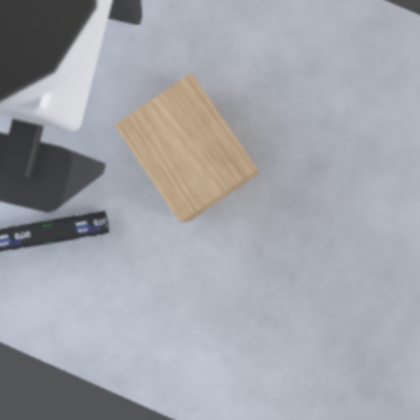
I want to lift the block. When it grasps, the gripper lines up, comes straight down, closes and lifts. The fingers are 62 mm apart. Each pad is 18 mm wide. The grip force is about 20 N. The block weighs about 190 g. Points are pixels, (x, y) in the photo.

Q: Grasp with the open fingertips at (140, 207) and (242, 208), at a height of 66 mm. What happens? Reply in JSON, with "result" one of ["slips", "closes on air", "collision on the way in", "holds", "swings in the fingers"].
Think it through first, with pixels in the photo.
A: Way in: clear.
The fingers overlap it by 16 mm from their tips.
They meet a corner or a slope.
That's too steep for friction to hold.
Answer: {"result": "slips"}
